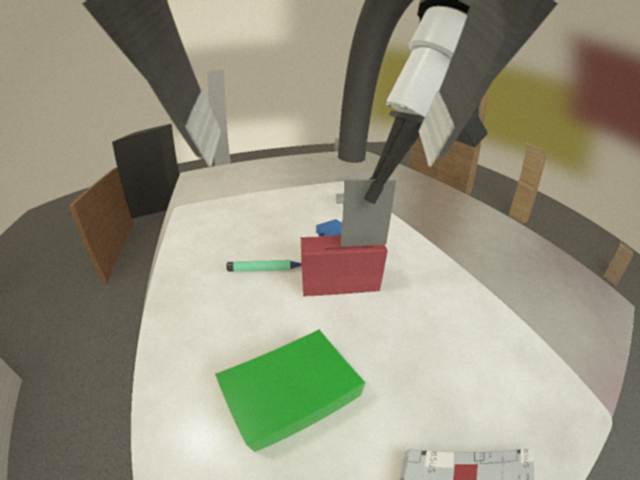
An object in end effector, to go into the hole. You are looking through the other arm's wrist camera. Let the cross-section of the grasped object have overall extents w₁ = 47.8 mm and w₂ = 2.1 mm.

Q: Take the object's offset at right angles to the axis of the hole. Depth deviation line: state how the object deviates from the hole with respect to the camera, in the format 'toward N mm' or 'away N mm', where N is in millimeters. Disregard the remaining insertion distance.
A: away 6.6 mm

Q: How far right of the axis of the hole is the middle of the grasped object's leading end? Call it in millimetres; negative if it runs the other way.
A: 14.2
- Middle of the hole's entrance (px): (349, 247)
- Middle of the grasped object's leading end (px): (364, 245)
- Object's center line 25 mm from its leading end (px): (366, 223)
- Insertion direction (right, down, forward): [-0.01, 0.85, 0.52]
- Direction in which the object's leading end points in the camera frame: [-0.01, 0.85, 0.52]
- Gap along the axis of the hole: 0.5 mm
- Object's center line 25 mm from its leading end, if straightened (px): (366, 223)
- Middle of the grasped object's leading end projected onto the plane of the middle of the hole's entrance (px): (364, 245)
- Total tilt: 0°
